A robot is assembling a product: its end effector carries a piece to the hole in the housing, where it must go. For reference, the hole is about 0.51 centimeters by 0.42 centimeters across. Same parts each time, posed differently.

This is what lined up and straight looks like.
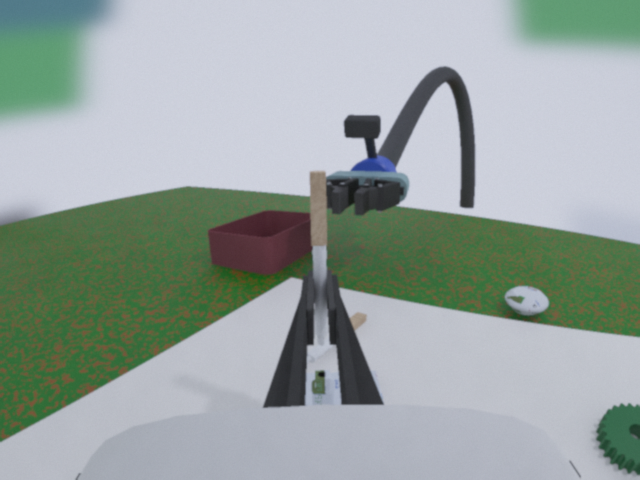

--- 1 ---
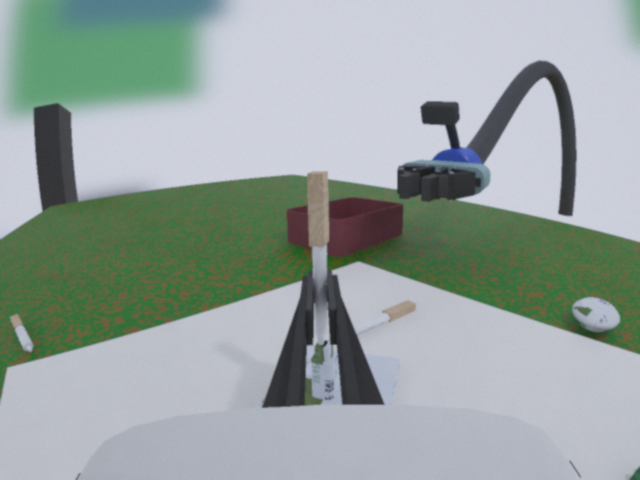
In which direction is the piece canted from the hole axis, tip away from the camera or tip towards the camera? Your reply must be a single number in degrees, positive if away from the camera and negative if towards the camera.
+2
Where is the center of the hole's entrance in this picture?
[323, 343]

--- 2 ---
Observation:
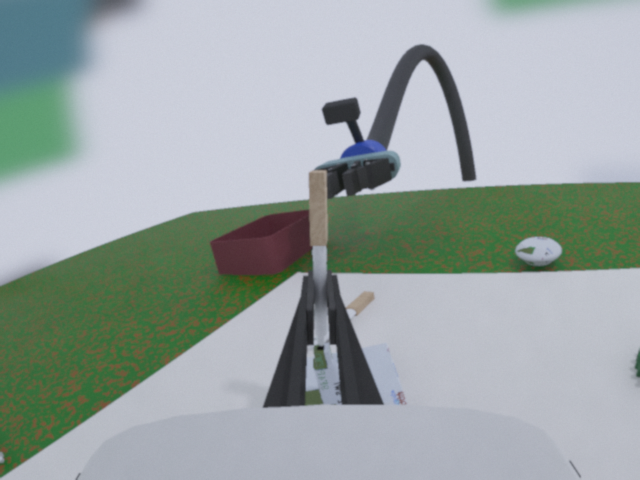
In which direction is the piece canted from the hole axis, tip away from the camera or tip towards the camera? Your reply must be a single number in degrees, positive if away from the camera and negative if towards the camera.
+3
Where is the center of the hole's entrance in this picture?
[321, 347]

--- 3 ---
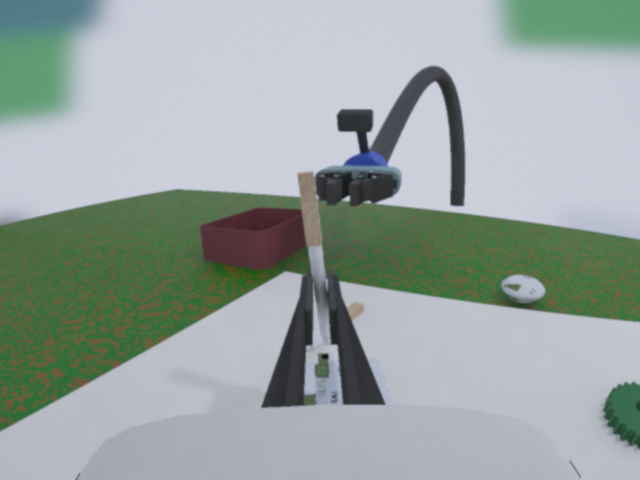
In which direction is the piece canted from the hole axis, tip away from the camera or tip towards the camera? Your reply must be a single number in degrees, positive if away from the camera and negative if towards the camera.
0
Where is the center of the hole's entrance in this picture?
[325, 356]

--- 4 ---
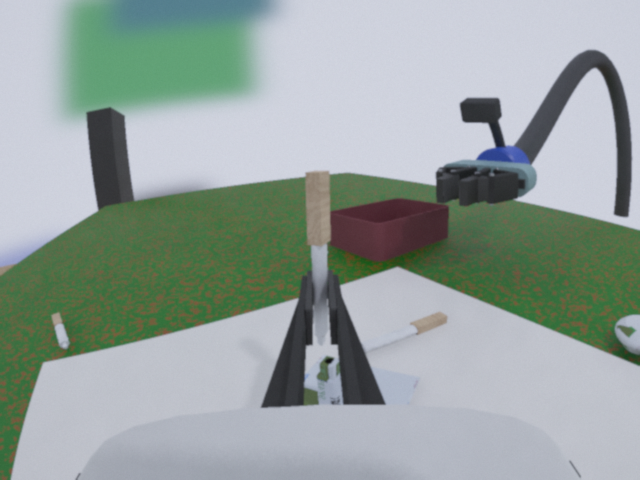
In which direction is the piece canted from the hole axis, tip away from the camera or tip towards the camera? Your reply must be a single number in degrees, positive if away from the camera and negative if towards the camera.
0
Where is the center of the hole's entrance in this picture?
[329, 361]

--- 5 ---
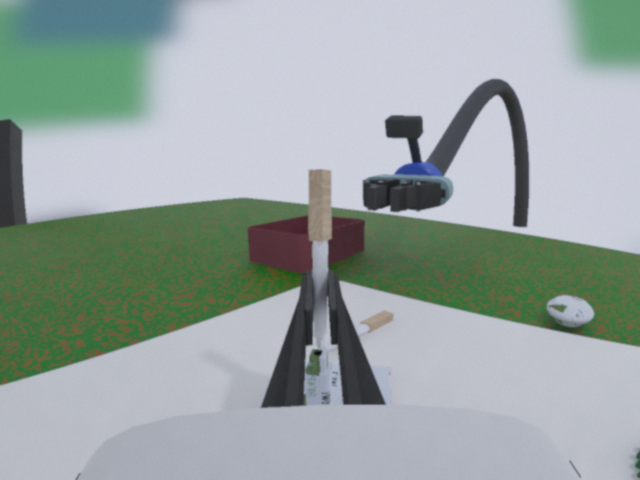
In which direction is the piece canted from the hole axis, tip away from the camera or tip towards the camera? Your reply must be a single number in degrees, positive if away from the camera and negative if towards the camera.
-4
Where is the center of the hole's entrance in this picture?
[318, 353]

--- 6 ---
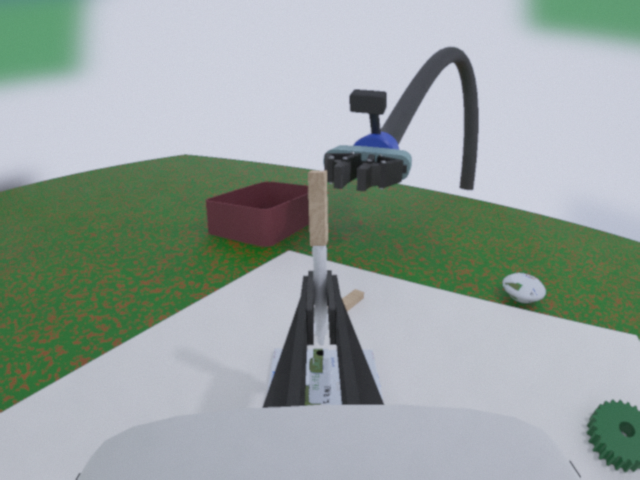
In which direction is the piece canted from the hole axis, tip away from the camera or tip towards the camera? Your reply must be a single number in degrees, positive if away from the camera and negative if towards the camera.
-5
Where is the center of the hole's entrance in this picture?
[320, 352]

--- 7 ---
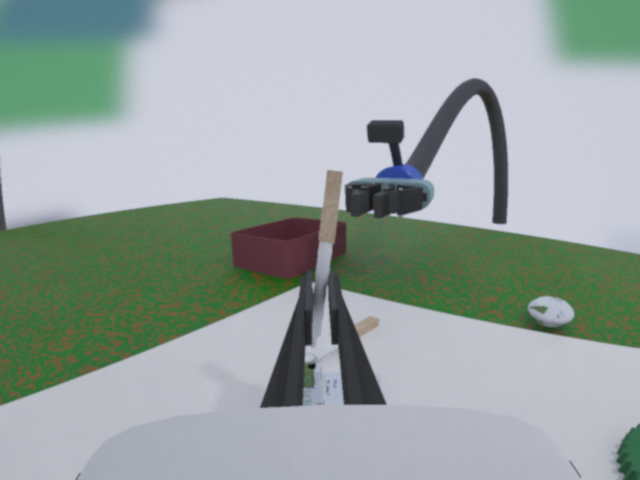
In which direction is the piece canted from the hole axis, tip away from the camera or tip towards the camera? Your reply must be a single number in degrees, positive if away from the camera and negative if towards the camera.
-3
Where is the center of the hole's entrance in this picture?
[312, 366]
